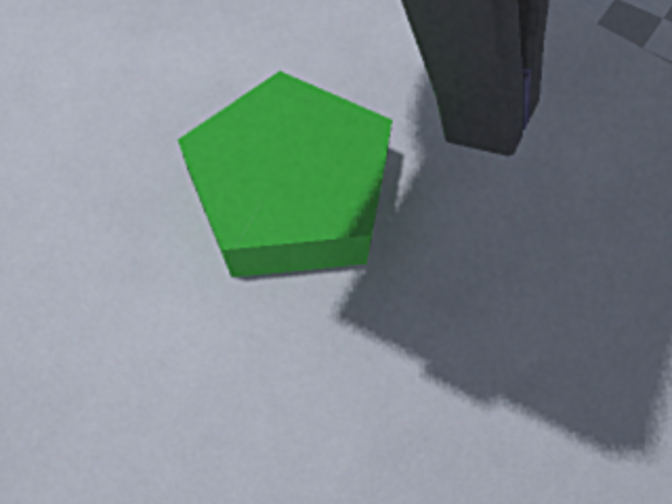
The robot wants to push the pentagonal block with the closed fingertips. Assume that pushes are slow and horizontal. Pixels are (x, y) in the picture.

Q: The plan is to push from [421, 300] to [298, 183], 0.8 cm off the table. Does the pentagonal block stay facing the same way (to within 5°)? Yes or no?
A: Yes
